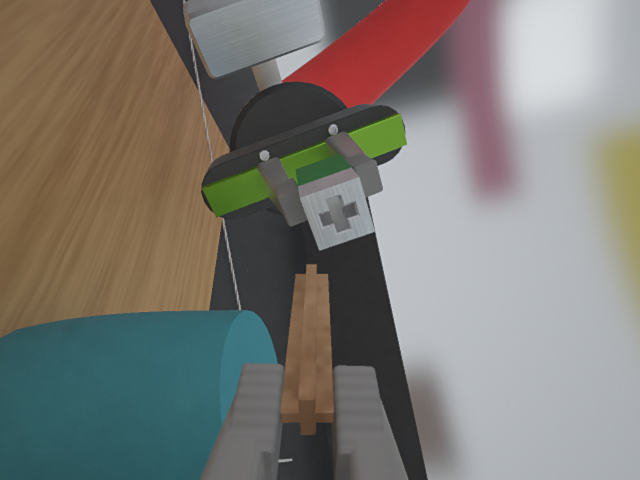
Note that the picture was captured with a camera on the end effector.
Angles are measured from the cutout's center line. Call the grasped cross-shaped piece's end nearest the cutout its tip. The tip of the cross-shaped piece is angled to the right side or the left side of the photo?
It is angled to the right side.
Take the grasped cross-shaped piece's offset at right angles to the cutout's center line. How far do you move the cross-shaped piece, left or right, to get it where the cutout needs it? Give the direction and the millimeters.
12.0 mm right
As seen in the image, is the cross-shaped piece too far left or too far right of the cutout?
Too far left
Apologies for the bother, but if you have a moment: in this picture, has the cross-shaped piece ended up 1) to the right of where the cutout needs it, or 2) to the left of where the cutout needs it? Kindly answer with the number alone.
2
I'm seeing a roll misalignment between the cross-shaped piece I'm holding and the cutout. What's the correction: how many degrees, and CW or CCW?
18° CCW
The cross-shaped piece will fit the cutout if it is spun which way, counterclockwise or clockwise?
counterclockwise
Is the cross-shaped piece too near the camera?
No
